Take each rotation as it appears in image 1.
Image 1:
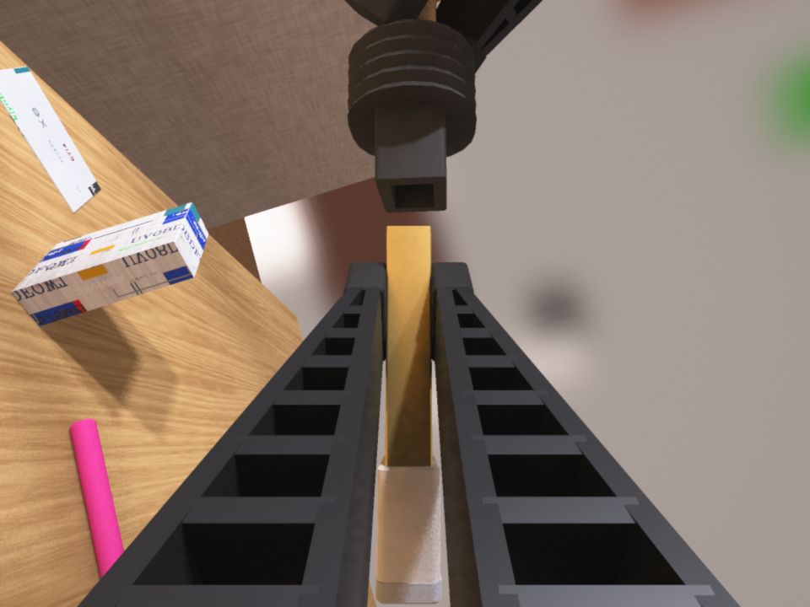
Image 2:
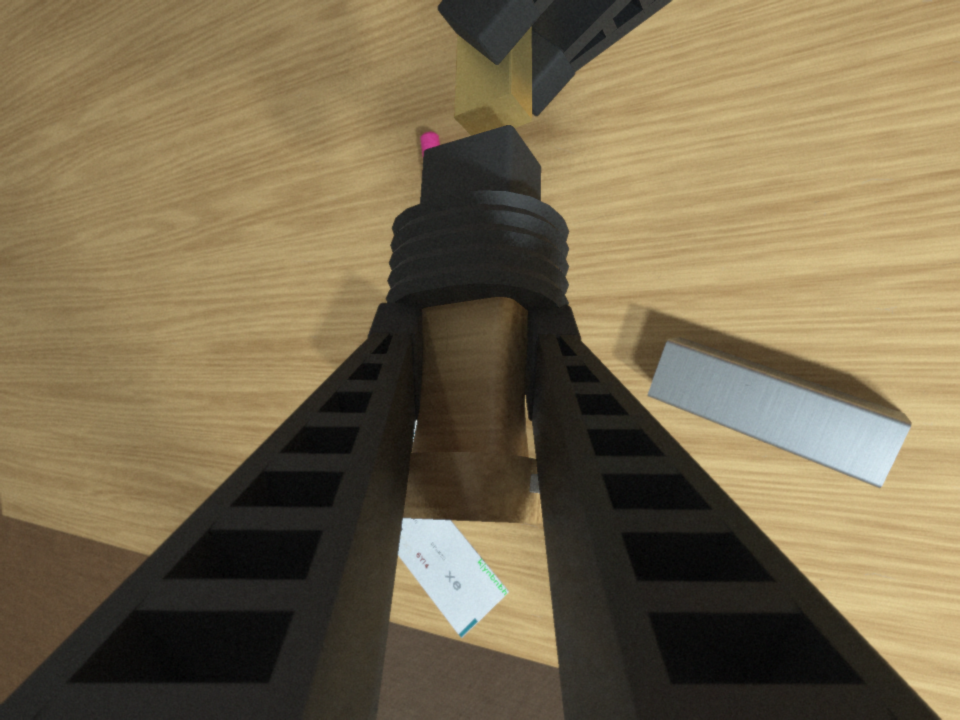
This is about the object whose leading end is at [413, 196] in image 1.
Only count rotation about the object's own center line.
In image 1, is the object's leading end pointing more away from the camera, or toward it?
Toward
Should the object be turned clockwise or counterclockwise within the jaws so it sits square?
Counterclockwise
